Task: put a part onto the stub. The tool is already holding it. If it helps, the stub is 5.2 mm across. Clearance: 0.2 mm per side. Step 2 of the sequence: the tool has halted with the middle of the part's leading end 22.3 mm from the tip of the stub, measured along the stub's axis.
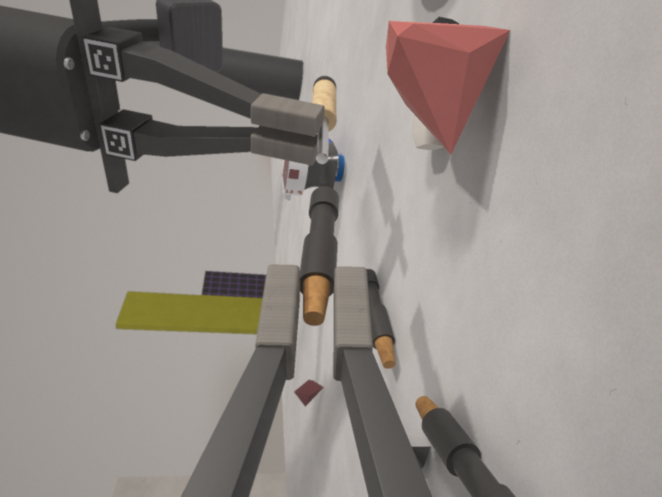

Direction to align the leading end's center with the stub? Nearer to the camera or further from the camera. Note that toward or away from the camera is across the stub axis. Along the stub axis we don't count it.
nearer
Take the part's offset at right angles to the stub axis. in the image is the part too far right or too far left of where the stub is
too far right
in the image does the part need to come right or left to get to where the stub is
left
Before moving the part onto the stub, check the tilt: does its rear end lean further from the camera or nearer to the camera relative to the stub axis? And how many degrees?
1° further
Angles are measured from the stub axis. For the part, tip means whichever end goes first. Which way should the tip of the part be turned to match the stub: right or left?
Left
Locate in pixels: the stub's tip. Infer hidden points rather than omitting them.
(322, 159)
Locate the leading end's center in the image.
(324, 198)
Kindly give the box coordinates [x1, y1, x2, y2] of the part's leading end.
[310, 185, 339, 210]
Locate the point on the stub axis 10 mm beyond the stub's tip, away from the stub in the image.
(321, 170)
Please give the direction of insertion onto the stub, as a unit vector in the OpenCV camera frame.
[0.00, -0.61, 0.79]
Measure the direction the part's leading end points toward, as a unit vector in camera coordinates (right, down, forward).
[0.03, -0.63, 0.78]
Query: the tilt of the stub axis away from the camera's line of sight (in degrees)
27
